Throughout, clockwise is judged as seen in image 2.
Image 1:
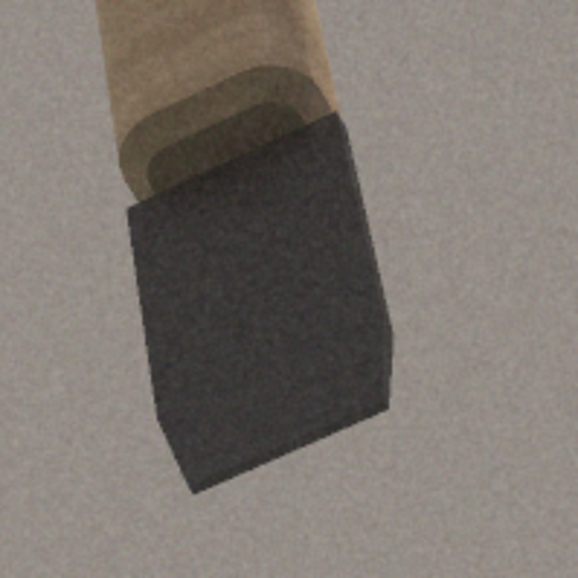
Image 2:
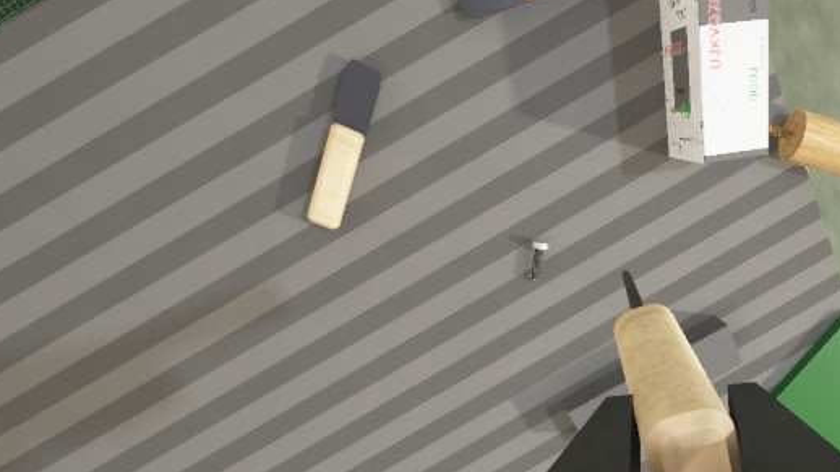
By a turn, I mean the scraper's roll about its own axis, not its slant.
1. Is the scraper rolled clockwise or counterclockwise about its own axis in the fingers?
counterclockwise
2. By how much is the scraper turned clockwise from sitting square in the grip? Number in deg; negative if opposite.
-6
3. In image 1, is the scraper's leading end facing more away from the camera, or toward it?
toward
